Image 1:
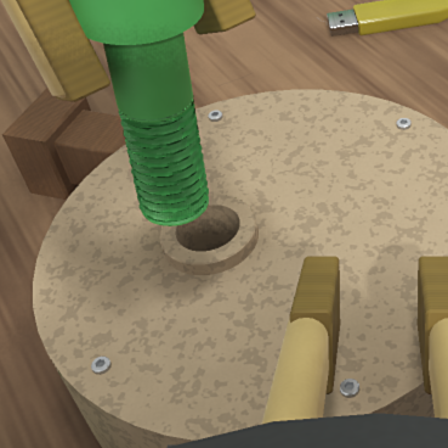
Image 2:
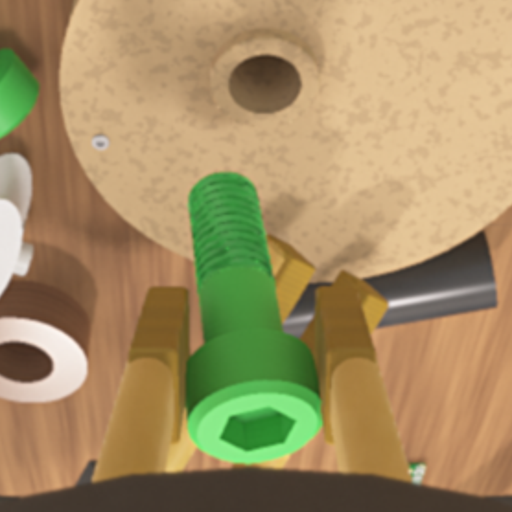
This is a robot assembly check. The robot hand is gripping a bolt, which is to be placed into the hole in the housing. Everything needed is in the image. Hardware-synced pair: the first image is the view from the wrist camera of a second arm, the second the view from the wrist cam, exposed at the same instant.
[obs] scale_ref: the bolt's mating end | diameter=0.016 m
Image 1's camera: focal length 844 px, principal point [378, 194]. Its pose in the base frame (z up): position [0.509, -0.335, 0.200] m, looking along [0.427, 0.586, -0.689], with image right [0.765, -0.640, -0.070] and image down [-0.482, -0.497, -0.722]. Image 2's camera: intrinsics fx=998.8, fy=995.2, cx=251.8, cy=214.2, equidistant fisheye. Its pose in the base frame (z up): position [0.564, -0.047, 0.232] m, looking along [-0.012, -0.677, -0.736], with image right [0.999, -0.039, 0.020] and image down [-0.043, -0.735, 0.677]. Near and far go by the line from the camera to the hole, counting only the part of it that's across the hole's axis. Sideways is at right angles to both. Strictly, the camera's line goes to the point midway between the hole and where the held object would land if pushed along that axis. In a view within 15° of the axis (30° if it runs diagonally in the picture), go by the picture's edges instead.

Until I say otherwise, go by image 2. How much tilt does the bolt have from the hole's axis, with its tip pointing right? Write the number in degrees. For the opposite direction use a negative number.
-6
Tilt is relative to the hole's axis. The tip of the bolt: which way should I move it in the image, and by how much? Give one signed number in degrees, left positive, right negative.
-6°
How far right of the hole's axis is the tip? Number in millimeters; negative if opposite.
-10.1
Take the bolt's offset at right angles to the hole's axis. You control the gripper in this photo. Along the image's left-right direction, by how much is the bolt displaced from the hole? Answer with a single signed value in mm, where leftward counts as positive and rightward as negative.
+10.1 mm
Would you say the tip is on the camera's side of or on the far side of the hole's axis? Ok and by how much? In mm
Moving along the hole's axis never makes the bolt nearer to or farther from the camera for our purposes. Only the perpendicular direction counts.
12.8 mm to the far side
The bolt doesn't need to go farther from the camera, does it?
No, it doesn't.
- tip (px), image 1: [175, 204]
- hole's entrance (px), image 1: [207, 227]
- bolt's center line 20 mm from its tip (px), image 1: [162, 134]
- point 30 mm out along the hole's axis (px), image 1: [181, 140]
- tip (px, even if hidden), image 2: [222, 196]
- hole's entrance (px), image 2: [264, 84]
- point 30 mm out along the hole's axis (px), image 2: [269, 167]
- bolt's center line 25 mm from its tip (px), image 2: [234, 278]
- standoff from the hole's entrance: 24.3 mm
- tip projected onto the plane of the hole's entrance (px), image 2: [222, 129]
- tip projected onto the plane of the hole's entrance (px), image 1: [198, 274]
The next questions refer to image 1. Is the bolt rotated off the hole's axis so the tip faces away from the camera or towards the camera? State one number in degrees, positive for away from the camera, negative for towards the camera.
-1
